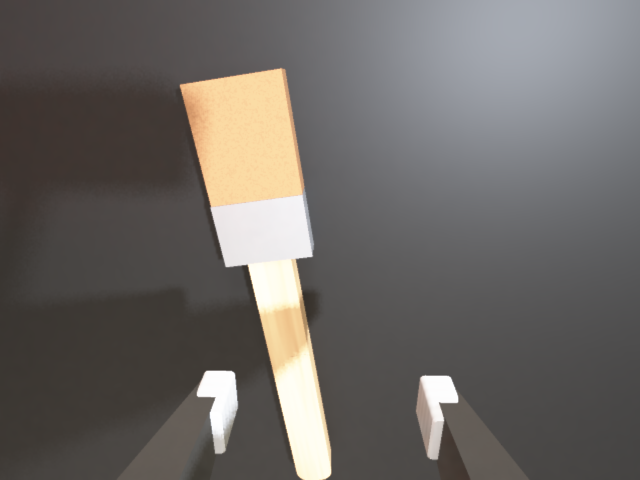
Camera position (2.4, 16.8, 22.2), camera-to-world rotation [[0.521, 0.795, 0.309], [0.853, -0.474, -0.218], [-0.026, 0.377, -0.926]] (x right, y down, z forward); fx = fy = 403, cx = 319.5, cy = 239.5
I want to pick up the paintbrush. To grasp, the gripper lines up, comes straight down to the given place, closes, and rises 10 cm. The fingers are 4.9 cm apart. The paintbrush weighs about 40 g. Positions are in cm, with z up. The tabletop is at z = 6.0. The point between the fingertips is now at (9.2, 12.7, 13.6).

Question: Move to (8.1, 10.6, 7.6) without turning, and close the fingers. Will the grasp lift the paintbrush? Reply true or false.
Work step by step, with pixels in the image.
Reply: Open fingertips: (212, 286) and (330, 289)
Their height above the table: 1.6 cm
Way in: clear.
Between the pads: nothing. They close 0.4 cm short of it.
Answer: false

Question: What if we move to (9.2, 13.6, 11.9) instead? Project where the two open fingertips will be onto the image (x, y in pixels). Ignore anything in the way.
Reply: (273, 336) and (434, 339)

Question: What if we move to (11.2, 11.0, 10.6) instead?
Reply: (250, 385) and (384, 388)

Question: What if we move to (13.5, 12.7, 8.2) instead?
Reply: (323, 368) and (438, 371)

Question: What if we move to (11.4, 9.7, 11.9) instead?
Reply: (215, 432) and (357, 435)

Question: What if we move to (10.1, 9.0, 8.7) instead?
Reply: (203, 354) and (322, 357)

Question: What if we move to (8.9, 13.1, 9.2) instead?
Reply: (267, 293) and (400, 295)
